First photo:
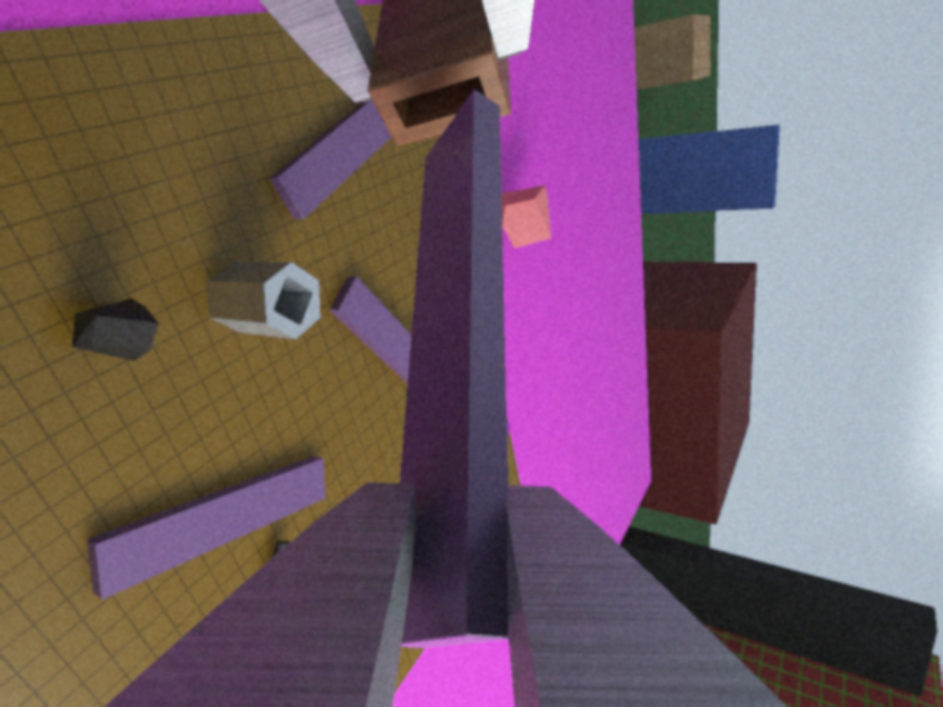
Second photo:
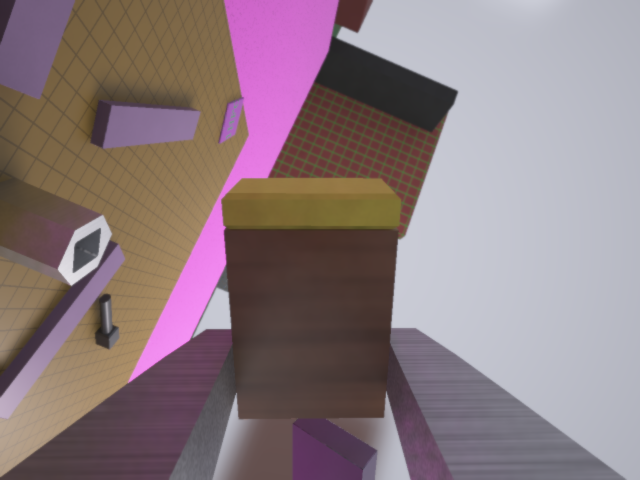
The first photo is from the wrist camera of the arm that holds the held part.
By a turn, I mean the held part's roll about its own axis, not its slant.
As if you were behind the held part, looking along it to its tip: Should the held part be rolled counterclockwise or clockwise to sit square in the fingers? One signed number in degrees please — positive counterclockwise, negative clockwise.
32
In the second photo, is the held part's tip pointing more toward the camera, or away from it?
Toward
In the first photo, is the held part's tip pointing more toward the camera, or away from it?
Away
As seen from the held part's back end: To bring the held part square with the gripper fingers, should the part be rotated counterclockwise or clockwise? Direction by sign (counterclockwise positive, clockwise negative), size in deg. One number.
32
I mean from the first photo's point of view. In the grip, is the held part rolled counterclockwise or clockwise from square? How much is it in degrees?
32° clockwise
